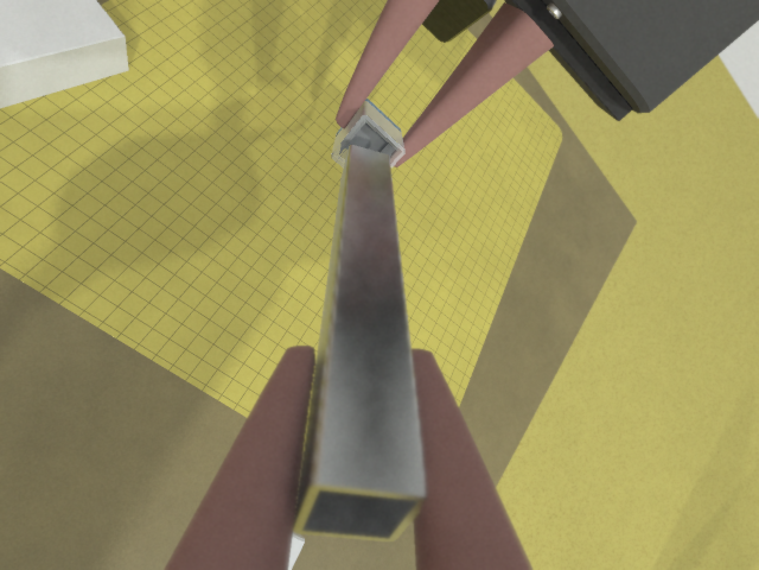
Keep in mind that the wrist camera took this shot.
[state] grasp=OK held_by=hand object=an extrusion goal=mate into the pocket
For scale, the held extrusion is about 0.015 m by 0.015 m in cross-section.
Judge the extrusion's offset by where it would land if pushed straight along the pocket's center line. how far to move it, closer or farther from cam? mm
closer, 1.8 mm

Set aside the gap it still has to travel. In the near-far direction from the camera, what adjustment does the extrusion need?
Move it nearer the camera.

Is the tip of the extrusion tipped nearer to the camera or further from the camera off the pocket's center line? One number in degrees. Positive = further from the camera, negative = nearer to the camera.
-1

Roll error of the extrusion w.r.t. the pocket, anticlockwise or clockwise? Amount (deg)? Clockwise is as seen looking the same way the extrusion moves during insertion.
Anticlockwise, 25 degrees

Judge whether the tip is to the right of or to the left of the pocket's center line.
Left

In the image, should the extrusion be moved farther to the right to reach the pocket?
Yes

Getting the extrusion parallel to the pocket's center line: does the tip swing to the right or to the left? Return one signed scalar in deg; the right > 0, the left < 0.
0

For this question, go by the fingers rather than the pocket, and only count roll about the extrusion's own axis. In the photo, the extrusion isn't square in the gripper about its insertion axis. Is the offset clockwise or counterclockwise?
Clockwise
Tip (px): [364, 169]
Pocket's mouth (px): [368, 154]
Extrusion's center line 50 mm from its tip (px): [363, 244]
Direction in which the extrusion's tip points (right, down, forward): [-0.02, -0.62, 0.78]
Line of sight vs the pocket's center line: 19 degrees
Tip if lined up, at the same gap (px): [367, 164]
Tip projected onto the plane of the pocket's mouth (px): [365, 158]
